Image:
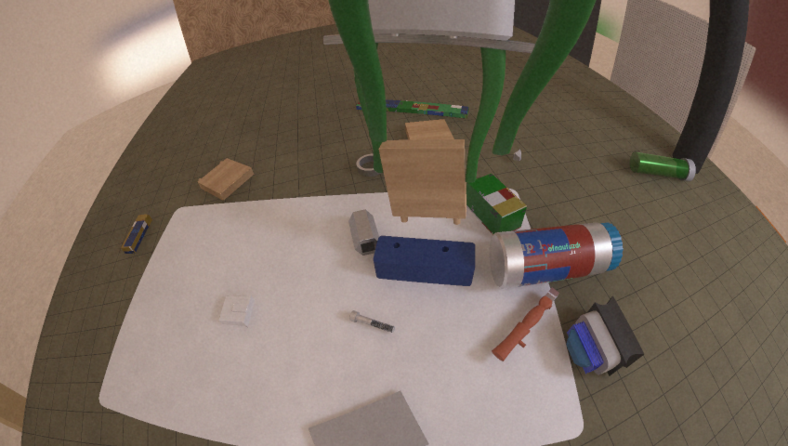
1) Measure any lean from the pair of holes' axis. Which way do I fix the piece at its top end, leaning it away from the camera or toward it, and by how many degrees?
Toward the camera, 4°

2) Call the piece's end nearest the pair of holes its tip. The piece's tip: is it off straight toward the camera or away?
Toward, by 4°.

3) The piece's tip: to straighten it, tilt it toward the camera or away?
Away, by 4°.

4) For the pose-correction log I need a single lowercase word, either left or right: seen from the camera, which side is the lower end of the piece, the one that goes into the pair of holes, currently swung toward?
right

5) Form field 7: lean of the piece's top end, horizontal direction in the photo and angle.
Left, 5°

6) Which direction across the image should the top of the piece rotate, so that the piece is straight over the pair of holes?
Right

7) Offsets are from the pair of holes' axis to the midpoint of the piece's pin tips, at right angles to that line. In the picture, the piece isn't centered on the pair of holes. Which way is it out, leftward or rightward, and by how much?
Rightward, 8 mm

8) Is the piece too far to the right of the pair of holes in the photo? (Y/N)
Y

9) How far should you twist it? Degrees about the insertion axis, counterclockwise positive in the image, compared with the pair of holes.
+3

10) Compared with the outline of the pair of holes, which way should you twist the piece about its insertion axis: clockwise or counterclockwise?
Twist it counterclockwise.
